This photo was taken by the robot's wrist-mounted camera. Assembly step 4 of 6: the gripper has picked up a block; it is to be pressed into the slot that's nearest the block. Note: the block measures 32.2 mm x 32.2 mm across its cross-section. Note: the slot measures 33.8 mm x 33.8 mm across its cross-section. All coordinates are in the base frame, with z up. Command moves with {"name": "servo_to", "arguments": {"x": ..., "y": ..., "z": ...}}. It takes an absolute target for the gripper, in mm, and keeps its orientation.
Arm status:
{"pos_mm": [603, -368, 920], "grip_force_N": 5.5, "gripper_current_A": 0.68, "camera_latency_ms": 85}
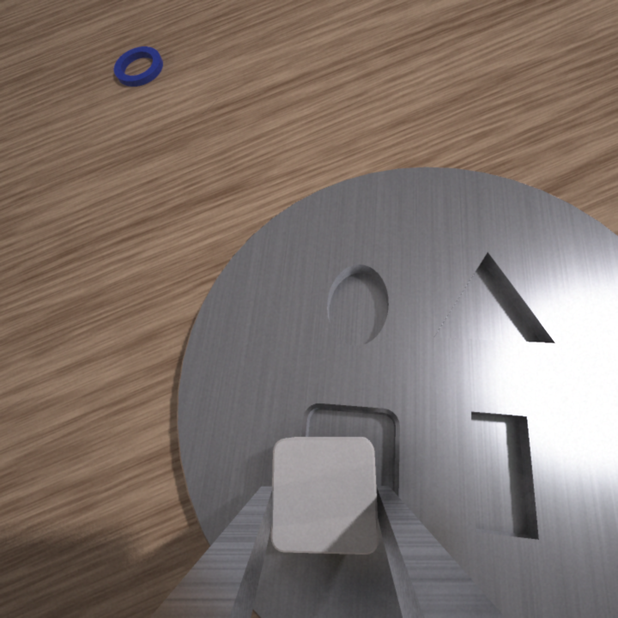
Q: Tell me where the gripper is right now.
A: [603, -368, 920]
